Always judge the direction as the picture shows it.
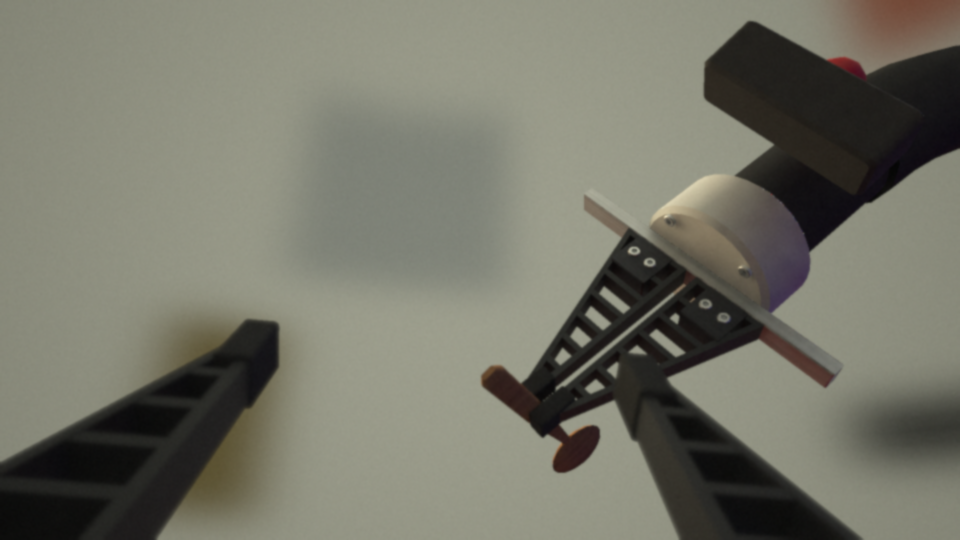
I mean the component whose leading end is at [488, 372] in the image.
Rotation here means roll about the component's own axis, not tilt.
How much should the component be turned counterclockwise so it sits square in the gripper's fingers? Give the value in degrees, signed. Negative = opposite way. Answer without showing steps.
0
